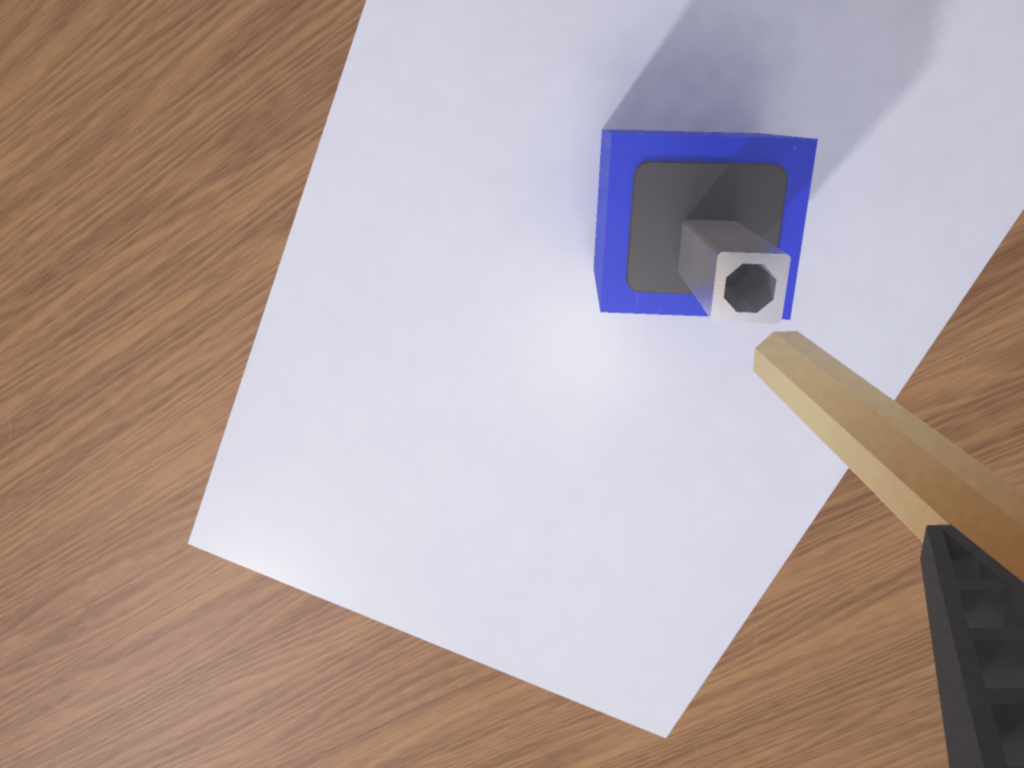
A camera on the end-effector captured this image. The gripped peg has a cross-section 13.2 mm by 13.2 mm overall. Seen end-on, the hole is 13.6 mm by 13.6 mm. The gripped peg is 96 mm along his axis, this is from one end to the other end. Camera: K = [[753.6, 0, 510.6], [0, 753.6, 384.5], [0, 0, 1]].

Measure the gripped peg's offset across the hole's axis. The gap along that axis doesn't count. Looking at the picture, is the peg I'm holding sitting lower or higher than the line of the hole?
lower
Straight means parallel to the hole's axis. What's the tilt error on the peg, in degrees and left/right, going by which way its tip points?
5° left
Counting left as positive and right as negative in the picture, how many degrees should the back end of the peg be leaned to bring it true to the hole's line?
5°
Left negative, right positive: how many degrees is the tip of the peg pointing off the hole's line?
-5°
